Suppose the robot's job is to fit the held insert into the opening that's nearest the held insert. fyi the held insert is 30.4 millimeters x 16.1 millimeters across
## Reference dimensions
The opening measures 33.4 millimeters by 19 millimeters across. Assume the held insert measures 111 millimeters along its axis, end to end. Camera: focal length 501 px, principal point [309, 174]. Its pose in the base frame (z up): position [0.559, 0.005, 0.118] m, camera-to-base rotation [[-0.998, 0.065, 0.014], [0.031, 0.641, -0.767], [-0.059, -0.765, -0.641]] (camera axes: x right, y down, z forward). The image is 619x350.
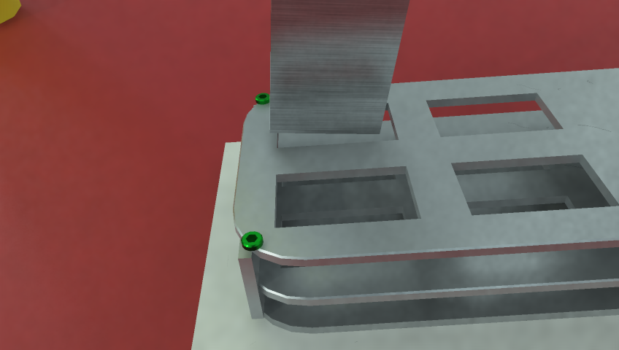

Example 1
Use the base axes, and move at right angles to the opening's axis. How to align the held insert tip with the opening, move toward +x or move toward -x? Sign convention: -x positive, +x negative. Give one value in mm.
3.3
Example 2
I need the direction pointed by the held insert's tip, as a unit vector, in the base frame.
[0.12, -0.12, -0.99]
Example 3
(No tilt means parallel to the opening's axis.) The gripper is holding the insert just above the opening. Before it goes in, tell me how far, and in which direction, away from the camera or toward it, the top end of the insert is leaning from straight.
7 degrees, toward the camera
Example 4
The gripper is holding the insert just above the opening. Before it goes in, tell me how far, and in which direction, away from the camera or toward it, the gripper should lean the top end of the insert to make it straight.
7 degrees, away from the camera
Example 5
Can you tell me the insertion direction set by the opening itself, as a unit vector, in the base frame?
[0.00, 0.00, -1.00]
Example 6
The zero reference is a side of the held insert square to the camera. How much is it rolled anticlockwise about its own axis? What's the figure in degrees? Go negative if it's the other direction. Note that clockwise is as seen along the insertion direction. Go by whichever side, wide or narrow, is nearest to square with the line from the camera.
8
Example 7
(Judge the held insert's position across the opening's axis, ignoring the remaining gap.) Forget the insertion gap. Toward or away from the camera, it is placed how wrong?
Too far away from the camera
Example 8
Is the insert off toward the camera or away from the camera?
away from the camera
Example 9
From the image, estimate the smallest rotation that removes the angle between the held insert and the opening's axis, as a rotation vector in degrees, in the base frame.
[7, 7, 0]
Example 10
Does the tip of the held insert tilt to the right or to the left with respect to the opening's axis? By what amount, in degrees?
7 degrees left
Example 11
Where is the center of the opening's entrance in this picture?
[335, 124]
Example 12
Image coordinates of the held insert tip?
[323, 114]
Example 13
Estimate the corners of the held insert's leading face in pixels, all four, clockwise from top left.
[269, 96], [371, 98], [379, 134], [269, 132]
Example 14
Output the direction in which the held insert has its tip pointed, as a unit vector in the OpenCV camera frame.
[-0.06, 0.68, 0.73]
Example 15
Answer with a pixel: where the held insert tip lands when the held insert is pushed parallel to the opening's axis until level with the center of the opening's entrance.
[323, 123]
